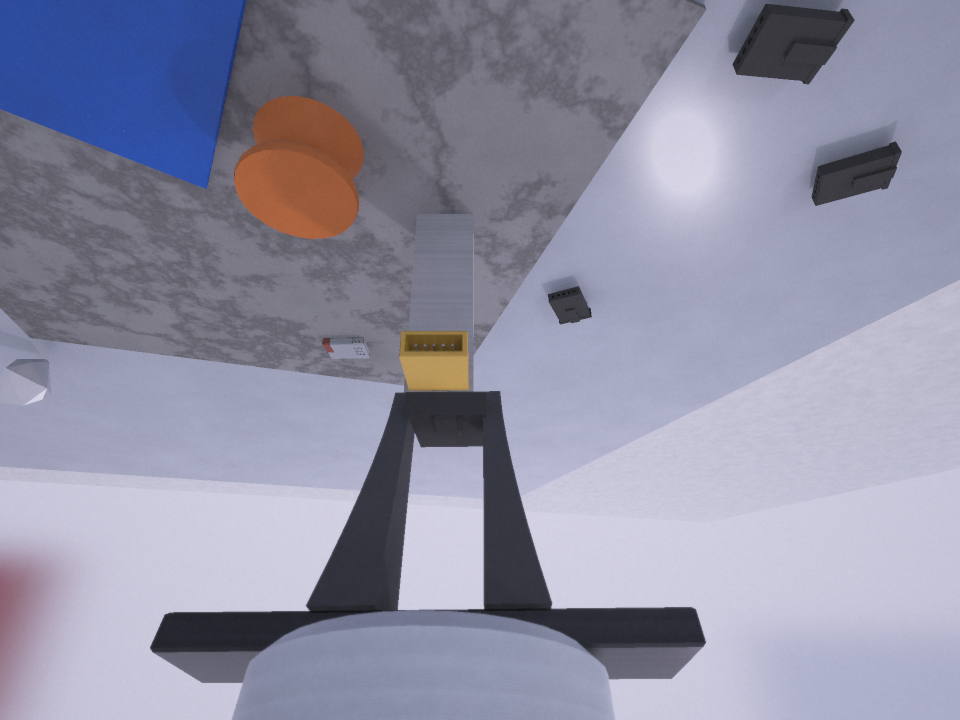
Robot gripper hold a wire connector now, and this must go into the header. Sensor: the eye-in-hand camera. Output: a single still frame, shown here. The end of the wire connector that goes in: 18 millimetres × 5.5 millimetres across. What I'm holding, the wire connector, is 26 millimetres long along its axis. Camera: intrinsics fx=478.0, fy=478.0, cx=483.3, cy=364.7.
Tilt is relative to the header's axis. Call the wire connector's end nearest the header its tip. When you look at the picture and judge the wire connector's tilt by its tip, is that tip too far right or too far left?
The tip is too far right.
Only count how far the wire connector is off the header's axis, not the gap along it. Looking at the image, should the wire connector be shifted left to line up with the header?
Yes
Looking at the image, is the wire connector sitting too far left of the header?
No
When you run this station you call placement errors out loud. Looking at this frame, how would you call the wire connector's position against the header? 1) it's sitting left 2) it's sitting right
2
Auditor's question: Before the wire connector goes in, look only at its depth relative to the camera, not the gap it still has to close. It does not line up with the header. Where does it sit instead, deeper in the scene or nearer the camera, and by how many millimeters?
Nearer the camera, 33.9 mm
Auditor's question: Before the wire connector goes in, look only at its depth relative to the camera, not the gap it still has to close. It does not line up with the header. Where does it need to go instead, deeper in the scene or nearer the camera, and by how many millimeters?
Deeper in the scene, 33.9 mm
